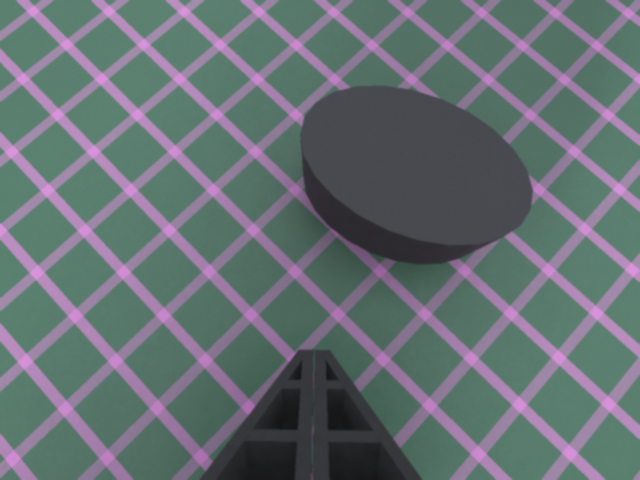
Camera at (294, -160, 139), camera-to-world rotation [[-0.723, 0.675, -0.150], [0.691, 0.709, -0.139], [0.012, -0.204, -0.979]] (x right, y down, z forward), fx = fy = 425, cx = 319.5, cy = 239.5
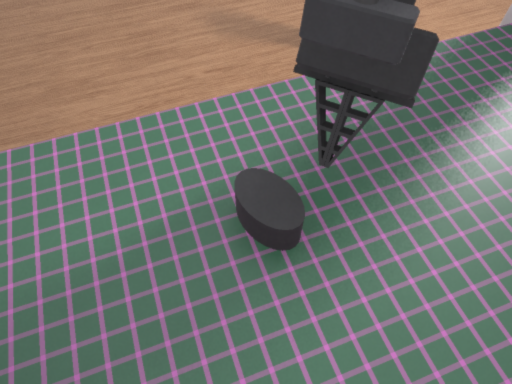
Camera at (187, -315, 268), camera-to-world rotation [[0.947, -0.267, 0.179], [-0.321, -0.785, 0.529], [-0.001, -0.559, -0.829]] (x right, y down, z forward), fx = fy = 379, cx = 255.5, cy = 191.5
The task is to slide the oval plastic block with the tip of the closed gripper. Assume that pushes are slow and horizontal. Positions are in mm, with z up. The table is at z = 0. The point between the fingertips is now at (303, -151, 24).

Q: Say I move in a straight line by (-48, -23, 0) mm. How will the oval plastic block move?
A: It slides, and turns clockwise by about 15° (seen from above).

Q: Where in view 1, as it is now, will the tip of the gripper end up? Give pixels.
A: (381, 193)

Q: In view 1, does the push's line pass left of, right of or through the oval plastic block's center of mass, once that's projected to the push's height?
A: Left of it

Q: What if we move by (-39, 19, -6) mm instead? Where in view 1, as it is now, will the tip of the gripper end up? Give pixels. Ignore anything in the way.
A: (460, 323)
